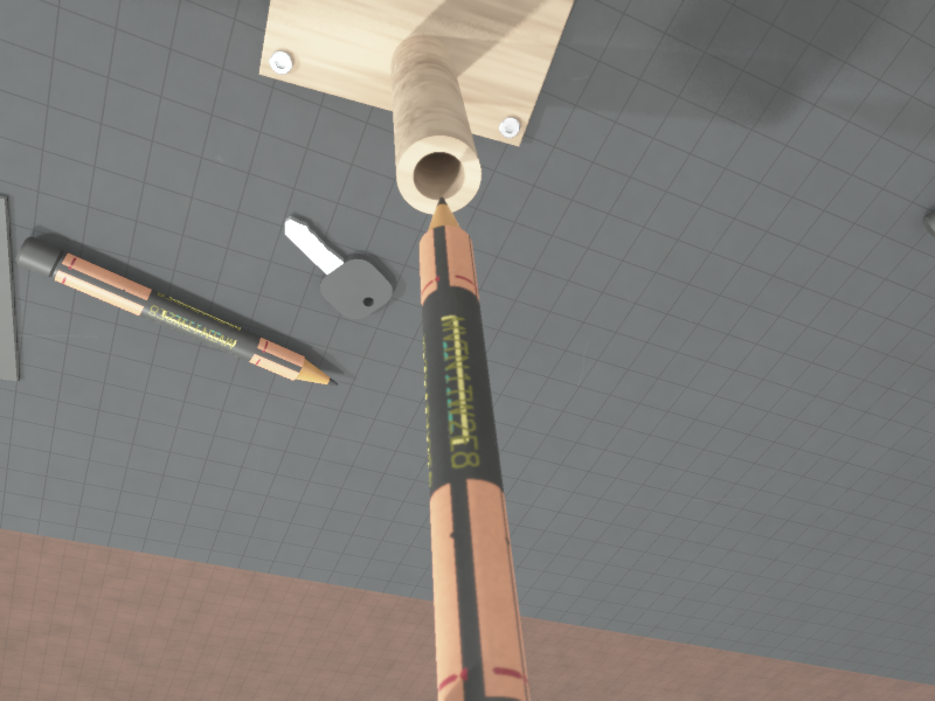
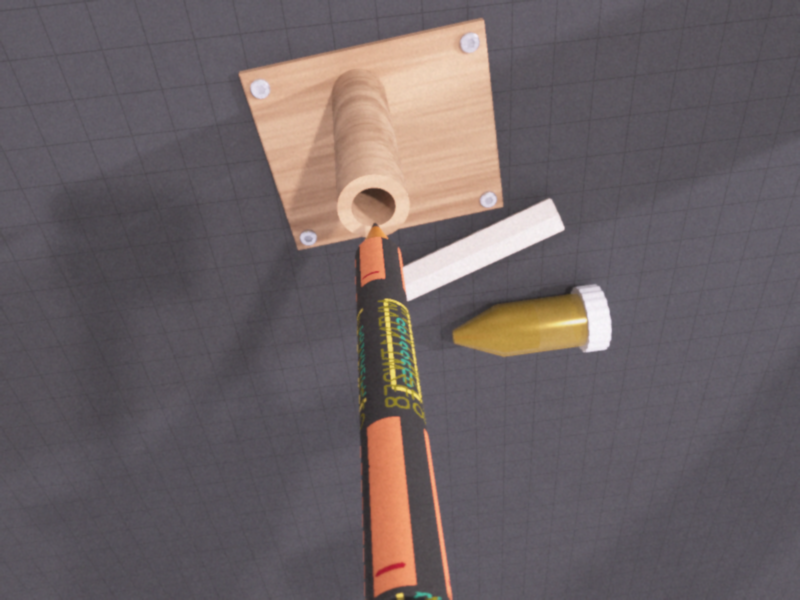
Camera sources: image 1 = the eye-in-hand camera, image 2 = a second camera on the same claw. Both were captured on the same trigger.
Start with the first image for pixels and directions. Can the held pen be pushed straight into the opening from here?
Not yet. Tilt the held pen's rear end 2° right and 6° closer to the camera, pivoting on its leading end. Shift the held pen 0.7 mm closer to the camera. Then slide it straight in.
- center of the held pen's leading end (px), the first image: (441, 199)
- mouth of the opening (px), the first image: (439, 176)
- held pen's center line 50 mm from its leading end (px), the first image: (456, 374)
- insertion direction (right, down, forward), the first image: [-0.10, -0.61, 0.78]
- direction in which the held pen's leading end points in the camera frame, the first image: [-0.07, -0.70, 0.72]
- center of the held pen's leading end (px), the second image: (375, 224)
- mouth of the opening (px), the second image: (373, 207)
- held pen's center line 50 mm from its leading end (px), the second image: (386, 347)
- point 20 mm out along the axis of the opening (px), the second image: (379, 252)
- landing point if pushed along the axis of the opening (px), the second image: (372, 205)
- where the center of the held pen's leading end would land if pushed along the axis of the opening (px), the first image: (438, 179)
